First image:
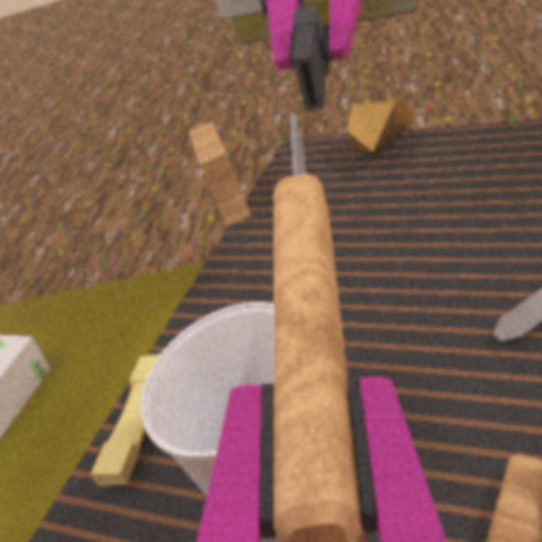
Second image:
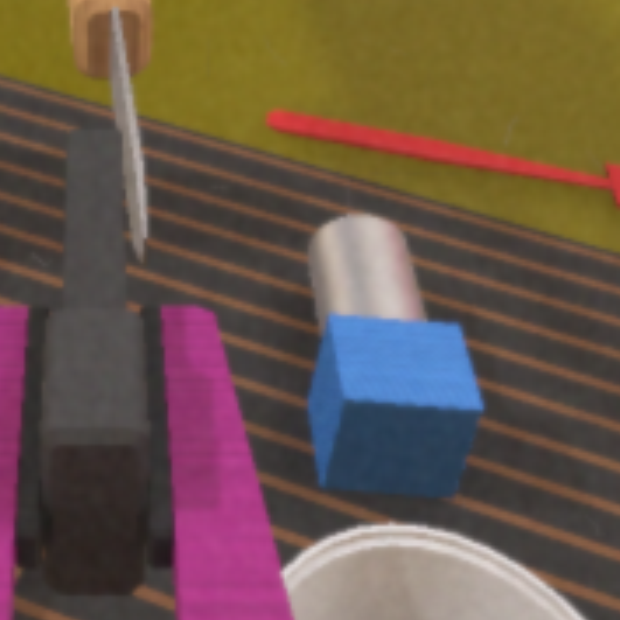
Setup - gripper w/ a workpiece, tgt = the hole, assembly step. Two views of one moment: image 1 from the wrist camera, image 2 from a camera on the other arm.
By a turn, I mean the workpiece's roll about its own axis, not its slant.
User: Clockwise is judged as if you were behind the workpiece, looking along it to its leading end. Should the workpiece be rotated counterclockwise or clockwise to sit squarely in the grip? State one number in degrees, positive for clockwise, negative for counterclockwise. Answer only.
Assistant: 10

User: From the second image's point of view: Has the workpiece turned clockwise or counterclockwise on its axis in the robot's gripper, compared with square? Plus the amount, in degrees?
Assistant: clockwise, 10 degrees

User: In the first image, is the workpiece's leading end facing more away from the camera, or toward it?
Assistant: away

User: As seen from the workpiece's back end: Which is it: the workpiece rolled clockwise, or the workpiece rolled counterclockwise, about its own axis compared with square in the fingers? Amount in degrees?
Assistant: counterclockwise, 10 degrees

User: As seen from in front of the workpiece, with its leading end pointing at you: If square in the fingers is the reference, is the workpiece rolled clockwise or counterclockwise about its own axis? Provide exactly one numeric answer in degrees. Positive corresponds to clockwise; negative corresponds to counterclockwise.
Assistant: 10
